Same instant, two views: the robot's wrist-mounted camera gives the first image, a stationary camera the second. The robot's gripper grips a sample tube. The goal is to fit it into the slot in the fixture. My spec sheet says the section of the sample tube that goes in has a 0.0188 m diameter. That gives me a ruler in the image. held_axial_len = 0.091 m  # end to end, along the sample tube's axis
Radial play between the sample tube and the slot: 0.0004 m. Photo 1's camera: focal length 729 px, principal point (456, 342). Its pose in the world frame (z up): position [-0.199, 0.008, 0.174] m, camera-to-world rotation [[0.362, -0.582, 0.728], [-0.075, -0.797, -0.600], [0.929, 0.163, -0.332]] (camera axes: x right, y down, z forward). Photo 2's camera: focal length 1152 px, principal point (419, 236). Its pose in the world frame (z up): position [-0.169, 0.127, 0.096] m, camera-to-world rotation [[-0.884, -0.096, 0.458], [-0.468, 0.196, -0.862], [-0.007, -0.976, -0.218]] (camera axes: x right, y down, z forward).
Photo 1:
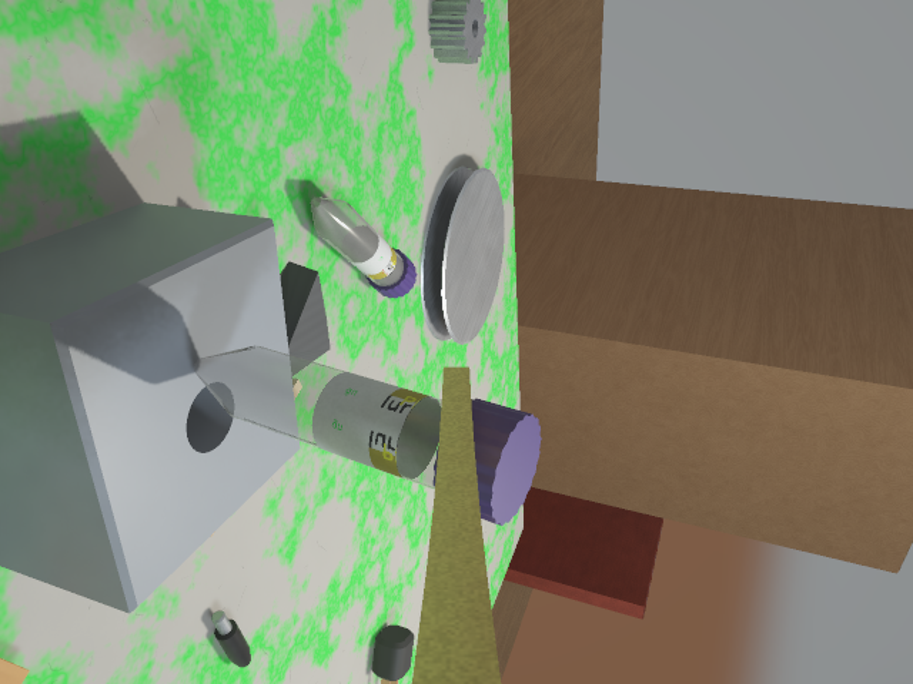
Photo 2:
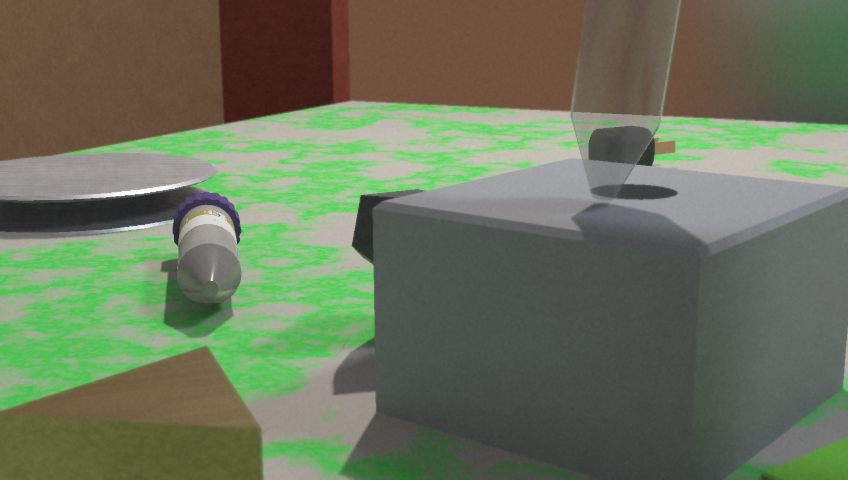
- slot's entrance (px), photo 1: (211, 417)
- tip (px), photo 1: (201, 366)
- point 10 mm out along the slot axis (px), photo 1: (241, 424)
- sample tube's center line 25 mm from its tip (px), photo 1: (274, 390)
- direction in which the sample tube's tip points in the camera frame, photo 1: [-0.87, -0.22, 0.45]
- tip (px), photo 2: (602, 197)
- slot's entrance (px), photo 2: (633, 191)
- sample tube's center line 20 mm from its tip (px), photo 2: (617, 105)
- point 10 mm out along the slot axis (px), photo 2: (635, 147)
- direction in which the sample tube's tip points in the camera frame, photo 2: [-0.10, 0.95, 0.30]
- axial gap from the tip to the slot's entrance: 1 mm
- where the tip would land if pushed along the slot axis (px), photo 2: (602, 204)
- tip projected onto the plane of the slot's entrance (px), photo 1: (196, 365)

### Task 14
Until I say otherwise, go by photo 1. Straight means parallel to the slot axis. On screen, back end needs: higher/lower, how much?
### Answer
Higher, 5°

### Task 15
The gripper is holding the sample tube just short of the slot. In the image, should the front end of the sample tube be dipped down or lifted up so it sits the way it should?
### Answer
down

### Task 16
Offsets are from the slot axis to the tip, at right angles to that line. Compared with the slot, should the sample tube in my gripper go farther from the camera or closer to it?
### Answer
It should go farther from the camera.

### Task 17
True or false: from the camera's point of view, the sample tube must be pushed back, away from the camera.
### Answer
True

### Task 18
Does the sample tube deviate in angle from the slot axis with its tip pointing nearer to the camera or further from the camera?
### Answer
further

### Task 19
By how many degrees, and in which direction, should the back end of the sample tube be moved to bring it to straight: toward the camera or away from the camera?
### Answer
7°, away from the camera

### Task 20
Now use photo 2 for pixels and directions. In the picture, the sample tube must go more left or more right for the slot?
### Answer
More right
